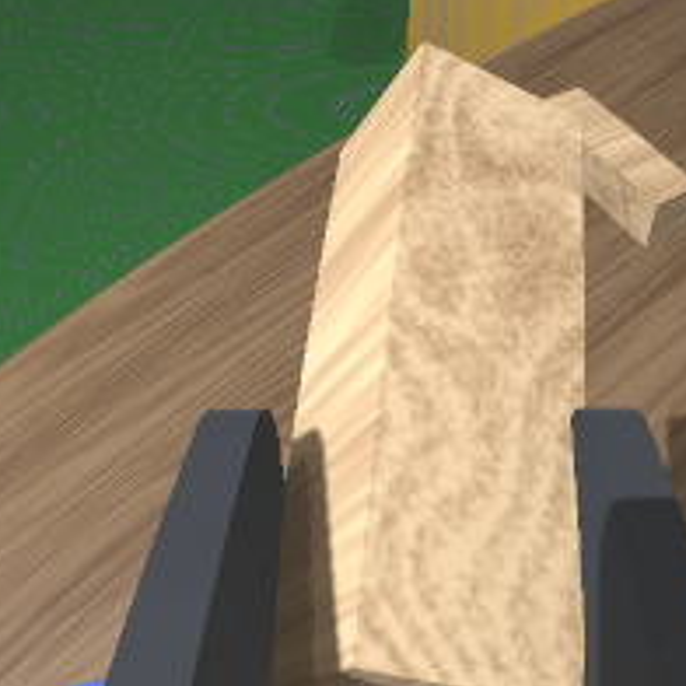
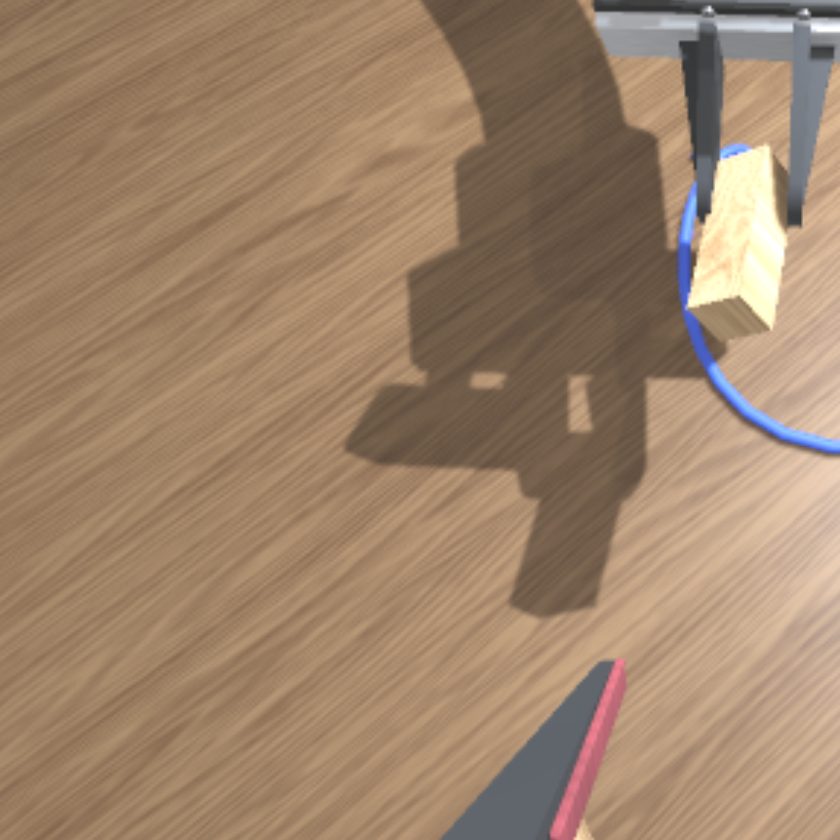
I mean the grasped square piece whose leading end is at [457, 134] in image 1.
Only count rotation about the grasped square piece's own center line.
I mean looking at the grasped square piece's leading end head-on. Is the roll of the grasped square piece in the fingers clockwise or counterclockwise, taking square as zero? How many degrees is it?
29° counterclockwise

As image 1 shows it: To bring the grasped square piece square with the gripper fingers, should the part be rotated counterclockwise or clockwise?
counterclockwise

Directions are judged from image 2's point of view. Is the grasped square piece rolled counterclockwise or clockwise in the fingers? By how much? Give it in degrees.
29° counterclockwise

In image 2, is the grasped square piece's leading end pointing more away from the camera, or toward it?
toward
